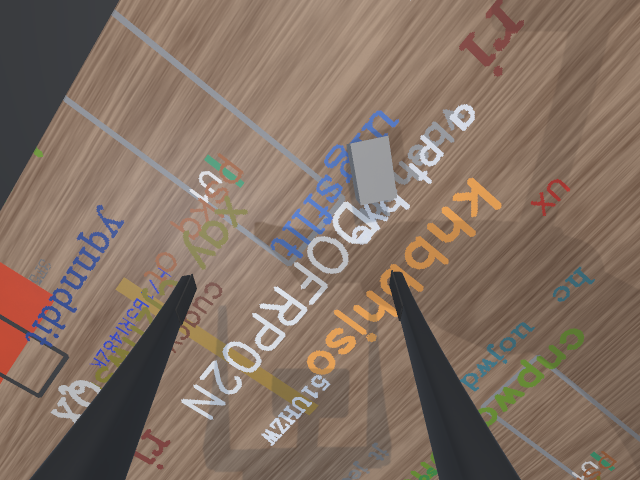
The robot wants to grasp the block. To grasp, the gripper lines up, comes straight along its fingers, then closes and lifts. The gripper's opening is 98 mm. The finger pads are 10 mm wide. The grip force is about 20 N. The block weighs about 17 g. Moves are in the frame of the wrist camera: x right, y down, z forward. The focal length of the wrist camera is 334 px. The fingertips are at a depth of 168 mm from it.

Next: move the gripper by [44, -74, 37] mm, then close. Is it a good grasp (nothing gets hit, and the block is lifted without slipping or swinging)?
Yes.

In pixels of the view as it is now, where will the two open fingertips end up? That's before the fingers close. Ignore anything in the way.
[289, 153] and [449, 150]

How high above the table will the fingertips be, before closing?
8 mm

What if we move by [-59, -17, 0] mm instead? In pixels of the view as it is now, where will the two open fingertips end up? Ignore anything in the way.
[77, 247] and [272, 244]

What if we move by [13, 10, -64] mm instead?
[159, 340] and [474, 333]
